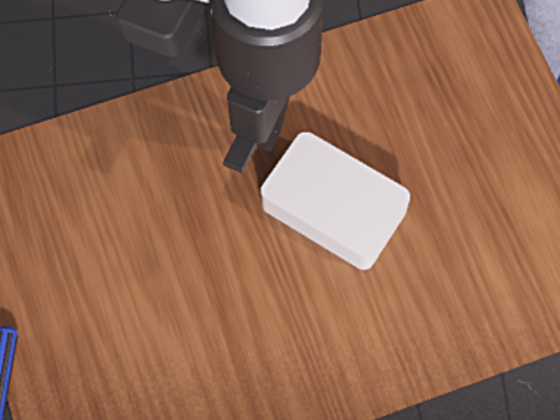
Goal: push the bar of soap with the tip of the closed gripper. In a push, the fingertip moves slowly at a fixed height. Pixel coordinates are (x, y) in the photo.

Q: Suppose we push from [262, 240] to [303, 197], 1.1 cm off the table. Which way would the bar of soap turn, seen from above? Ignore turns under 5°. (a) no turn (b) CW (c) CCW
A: b
